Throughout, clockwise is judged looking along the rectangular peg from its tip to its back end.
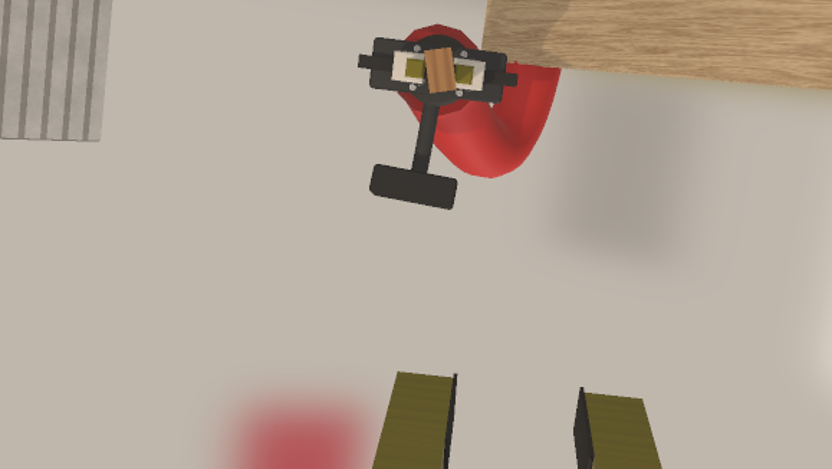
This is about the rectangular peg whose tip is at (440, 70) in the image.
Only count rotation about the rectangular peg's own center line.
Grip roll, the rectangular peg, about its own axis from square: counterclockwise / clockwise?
counterclockwise

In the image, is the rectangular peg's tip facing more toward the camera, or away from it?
toward
